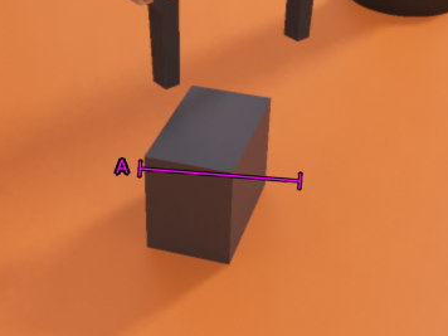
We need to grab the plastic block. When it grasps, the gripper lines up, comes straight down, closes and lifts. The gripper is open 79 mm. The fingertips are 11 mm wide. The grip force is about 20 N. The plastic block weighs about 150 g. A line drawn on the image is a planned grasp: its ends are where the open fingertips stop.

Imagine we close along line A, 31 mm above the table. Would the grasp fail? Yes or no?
No
